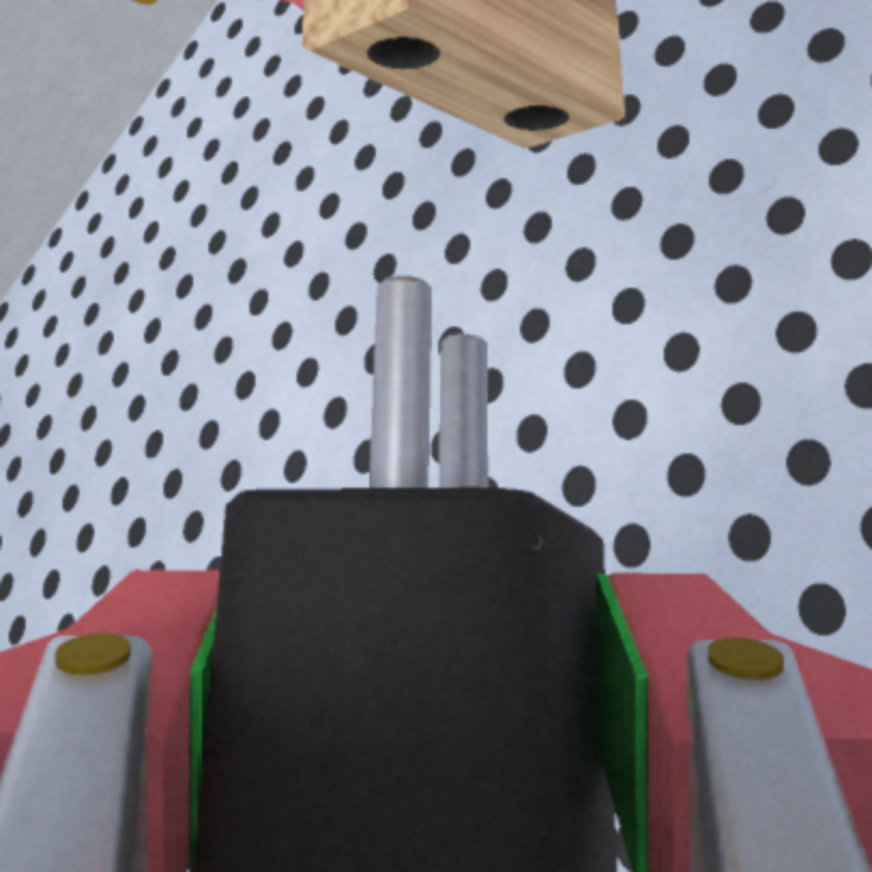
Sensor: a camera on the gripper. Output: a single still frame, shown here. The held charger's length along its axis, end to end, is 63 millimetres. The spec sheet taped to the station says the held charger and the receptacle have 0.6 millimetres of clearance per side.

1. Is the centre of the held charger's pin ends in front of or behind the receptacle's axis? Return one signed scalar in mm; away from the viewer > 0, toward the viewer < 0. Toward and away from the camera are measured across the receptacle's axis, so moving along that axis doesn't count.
+2
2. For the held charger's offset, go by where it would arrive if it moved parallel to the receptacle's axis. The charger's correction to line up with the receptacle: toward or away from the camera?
Toward
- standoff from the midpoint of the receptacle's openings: 20 mm
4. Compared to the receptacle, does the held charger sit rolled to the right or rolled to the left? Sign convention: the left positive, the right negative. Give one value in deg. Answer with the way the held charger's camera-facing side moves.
-25
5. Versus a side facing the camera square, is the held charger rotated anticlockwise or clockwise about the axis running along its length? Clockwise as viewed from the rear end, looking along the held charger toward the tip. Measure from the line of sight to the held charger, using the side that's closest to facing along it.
anticlockwise
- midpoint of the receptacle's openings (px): (474, 87)
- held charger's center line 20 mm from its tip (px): (432, 561)
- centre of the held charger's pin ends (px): (437, 312)
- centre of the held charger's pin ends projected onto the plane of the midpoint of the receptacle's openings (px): (436, 99)
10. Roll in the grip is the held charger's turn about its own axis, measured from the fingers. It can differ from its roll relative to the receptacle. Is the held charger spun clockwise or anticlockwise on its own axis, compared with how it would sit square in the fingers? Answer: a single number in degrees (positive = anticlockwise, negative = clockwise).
+16
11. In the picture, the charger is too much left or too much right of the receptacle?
Too much left
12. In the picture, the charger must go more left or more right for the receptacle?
More right
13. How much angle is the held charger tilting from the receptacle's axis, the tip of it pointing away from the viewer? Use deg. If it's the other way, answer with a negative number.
+1
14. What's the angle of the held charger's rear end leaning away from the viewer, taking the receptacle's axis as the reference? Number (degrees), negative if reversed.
-1
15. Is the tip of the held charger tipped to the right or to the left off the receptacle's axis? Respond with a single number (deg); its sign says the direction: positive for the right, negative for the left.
+1
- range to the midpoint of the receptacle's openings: 10.6 cm
